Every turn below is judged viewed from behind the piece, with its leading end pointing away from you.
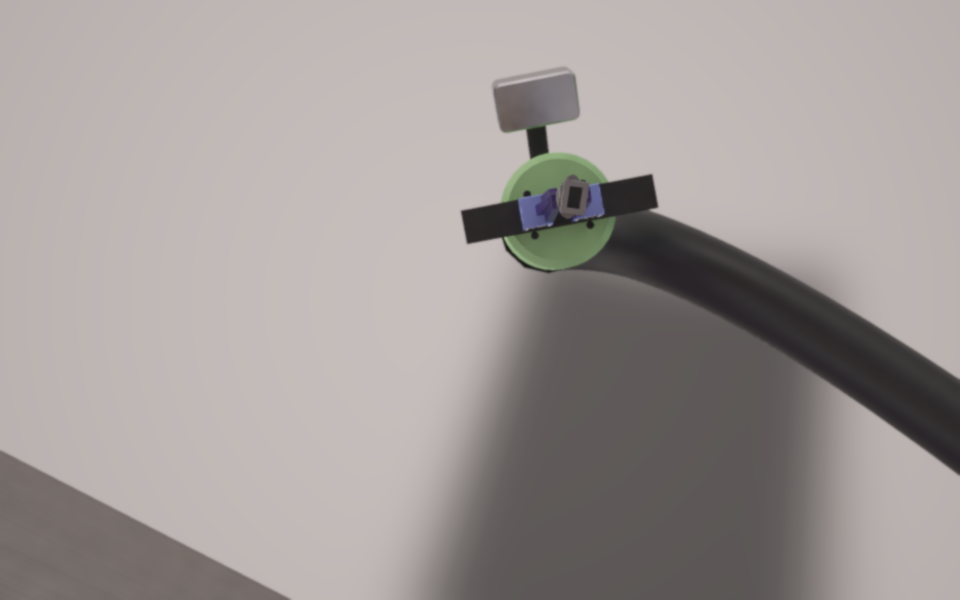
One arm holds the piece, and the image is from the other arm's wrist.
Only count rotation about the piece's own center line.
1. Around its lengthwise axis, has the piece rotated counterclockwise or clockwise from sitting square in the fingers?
counterclockwise
